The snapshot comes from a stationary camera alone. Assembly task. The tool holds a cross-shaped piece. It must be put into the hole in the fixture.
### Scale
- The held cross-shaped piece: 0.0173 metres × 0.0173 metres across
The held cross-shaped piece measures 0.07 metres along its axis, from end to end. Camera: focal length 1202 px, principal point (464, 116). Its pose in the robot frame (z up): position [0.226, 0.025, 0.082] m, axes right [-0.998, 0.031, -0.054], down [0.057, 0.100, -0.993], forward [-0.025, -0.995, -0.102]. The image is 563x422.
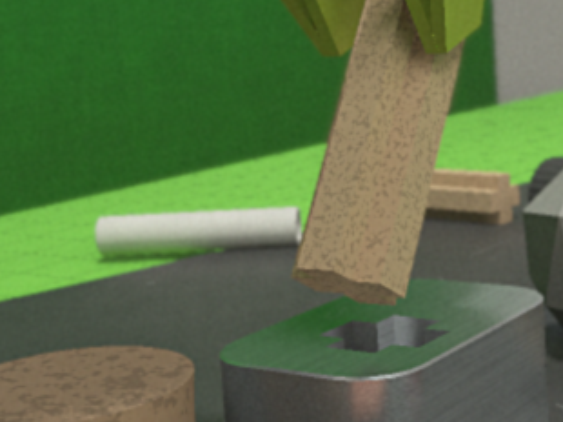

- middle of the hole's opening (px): (384, 333)
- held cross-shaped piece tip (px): (347, 287)
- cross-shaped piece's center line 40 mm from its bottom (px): (404, 59)
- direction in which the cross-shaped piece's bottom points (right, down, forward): [-0.21, 0.91, -0.37]
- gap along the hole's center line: 10.3 mm
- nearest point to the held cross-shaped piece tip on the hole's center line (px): (380, 272)
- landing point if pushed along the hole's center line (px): (351, 351)

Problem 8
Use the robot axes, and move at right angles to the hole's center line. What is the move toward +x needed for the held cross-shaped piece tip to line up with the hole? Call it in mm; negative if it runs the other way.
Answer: -4.9

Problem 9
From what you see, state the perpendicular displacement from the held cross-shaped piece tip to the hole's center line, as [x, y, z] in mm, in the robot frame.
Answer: [-4.9, -9.0, 0.0]

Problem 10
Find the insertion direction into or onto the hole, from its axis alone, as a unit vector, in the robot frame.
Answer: [0.00, 0.00, -1.00]

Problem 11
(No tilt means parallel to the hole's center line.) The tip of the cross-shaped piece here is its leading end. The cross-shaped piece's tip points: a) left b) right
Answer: a

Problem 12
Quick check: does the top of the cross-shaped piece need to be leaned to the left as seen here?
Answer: Yes.

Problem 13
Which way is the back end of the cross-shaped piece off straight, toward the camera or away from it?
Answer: Away from the camera, by 26.9°.

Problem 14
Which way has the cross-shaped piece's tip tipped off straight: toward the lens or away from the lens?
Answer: Toward the lens, by 26.9°.

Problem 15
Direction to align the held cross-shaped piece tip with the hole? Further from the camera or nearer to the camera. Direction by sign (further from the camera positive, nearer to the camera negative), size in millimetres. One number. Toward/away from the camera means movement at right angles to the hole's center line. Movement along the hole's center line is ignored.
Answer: +8.7

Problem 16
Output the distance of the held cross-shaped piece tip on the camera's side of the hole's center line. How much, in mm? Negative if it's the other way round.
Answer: +8.7
